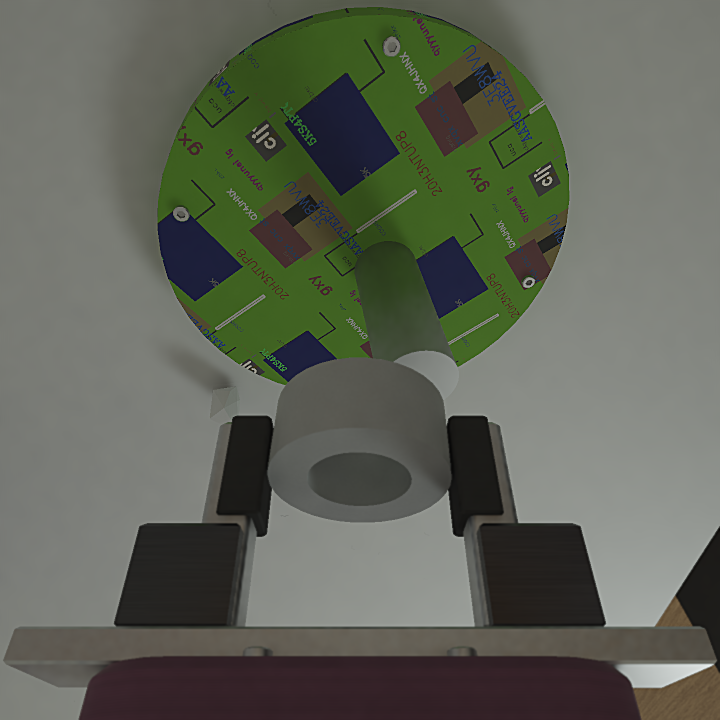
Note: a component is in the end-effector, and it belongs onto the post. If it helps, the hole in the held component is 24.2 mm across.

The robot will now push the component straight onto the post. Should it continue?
Not yet. Tilt the component's rear end 9° to the right and 5° toward the viewer, pivoting on its leading end. Shift the component 17 mm to the right and 13 mm away from the viewer. Then guide it straight on.
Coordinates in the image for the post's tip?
[419, 381]
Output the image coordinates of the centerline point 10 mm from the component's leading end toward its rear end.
[360, 445]
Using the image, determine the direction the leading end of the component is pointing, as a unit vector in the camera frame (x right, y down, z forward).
[0.02, -0.74, 0.67]
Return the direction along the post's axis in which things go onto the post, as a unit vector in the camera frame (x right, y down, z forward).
[-0.12, -0.65, 0.75]
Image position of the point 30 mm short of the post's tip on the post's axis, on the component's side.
[443, 462]
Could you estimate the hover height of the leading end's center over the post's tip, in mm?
19 mm
